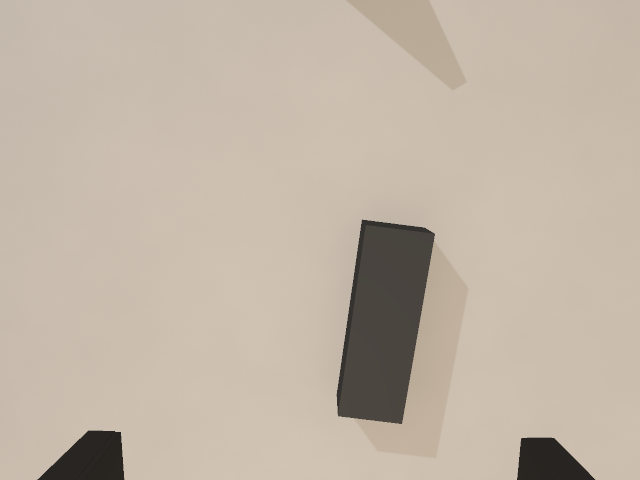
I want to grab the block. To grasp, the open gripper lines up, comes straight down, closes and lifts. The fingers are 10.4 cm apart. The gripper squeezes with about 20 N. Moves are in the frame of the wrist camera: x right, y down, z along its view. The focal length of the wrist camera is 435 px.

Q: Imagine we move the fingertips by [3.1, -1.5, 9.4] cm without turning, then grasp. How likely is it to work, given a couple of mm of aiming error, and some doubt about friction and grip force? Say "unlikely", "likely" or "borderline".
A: borderline

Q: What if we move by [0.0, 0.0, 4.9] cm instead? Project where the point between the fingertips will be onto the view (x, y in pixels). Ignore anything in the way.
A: [320, 395]
